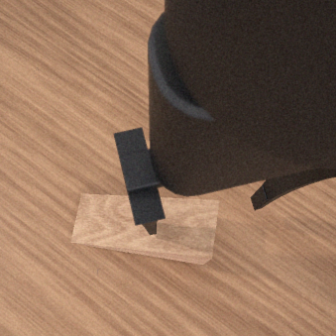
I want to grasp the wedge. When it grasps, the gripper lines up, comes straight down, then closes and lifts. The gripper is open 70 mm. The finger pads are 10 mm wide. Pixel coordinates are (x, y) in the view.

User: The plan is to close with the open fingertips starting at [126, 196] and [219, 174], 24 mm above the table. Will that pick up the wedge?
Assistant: No.
